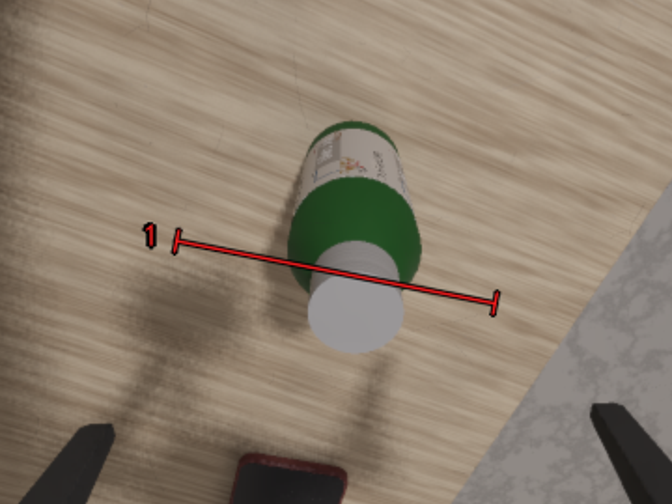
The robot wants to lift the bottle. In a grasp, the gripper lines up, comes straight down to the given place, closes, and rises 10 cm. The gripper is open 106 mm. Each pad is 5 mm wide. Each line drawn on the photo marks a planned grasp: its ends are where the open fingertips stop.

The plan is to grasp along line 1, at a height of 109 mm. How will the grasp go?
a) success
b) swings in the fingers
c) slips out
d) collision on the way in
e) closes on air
a
